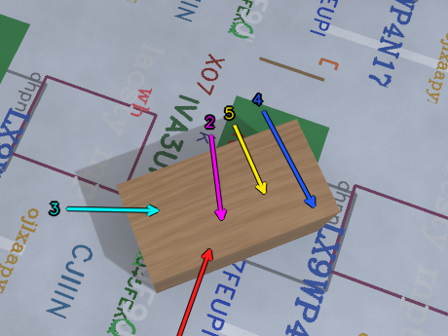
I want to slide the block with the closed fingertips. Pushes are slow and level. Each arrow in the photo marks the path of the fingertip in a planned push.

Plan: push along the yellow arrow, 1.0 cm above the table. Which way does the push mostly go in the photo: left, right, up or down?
down

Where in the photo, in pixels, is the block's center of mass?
(224, 209)

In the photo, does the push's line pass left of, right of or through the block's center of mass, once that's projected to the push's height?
Right of it

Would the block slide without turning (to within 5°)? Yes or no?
No
